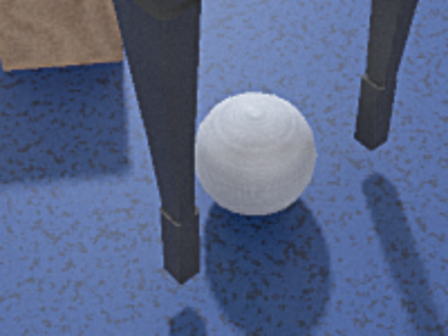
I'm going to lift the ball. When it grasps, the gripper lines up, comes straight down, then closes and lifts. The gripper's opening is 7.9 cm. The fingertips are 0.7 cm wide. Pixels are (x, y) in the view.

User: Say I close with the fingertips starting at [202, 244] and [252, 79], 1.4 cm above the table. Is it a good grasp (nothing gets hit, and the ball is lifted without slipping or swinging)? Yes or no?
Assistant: Yes
